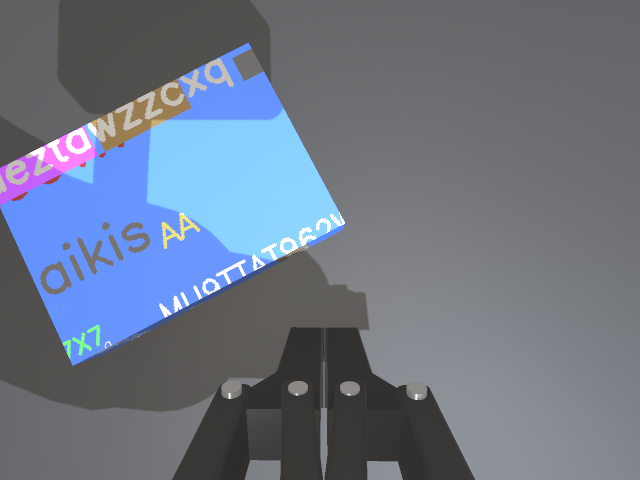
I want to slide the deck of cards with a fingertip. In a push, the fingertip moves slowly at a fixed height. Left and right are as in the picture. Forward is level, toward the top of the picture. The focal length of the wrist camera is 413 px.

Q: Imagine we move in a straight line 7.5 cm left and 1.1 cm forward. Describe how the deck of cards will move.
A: It slides, and turns clockwise by about 20° (seen from above).
